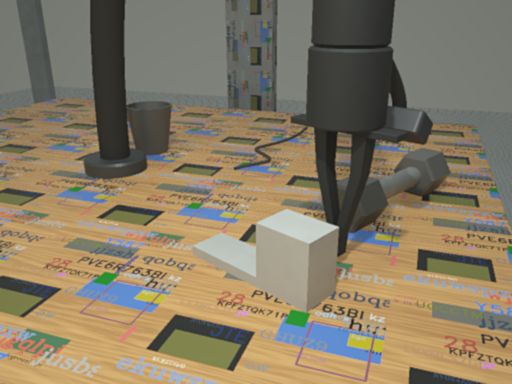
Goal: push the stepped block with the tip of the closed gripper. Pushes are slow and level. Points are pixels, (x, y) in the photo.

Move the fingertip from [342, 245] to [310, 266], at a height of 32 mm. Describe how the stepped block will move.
It slides, and turns clockwise by about 20° (seen from above).
